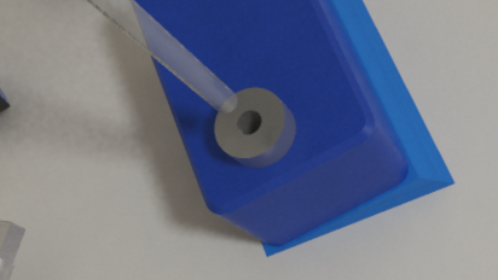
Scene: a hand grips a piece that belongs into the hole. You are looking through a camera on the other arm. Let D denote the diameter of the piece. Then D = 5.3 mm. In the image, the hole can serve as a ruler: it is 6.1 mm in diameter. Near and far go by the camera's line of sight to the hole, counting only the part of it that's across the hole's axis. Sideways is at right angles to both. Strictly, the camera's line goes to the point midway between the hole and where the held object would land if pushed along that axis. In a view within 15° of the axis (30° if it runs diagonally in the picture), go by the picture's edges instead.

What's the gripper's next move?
It's lined up and straight, so guide it straight in.
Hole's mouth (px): [249, 122]
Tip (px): [226, 102]
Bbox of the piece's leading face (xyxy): [215, 91, 237, 113]
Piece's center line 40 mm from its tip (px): [117, 6]
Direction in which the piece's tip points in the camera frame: [0.23, 0.27, 0.93]
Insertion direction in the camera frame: [0.23, 0.27, 0.93]
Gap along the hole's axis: 11 mm
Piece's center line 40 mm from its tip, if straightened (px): [117, 6]
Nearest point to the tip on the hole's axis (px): [226, 102]
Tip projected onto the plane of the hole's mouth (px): [249, 122]
